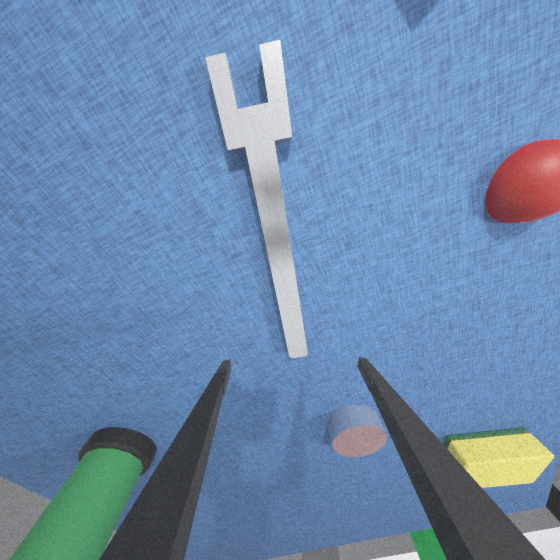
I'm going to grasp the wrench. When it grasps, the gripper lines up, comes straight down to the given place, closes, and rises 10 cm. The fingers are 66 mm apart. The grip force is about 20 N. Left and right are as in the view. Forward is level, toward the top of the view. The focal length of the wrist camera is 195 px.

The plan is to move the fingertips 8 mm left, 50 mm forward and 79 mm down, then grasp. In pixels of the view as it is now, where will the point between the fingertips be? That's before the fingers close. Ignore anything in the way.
(277, 234)

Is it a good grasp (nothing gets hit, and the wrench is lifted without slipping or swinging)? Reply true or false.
true

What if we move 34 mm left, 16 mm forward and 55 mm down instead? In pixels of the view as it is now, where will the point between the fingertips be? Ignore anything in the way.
(242, 288)

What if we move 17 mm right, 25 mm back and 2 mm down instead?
(323, 389)

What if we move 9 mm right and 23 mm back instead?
(310, 391)

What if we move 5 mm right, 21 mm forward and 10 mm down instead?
(303, 316)
